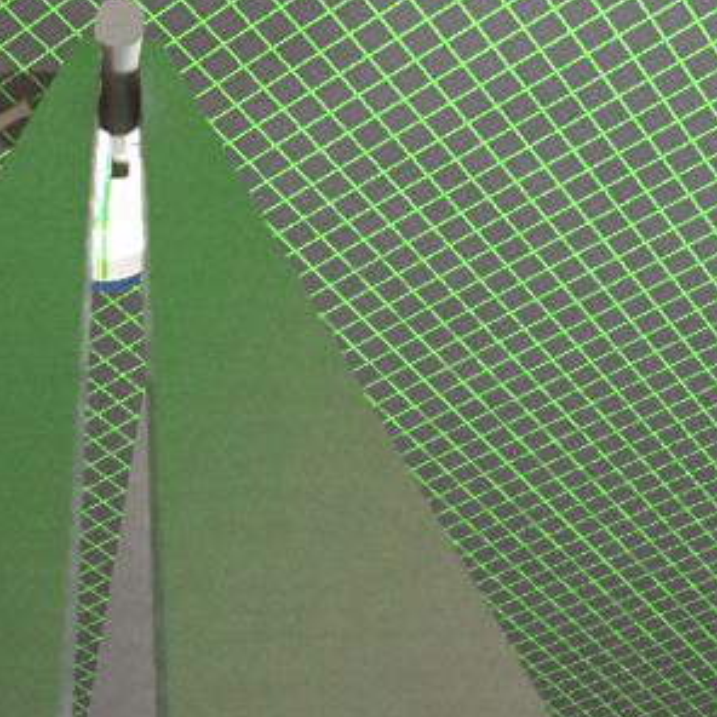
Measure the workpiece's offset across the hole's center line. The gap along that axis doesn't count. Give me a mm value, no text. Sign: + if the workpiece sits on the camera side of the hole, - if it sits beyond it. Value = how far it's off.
1.3

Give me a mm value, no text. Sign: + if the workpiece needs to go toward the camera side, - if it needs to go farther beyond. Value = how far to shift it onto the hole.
-1.3
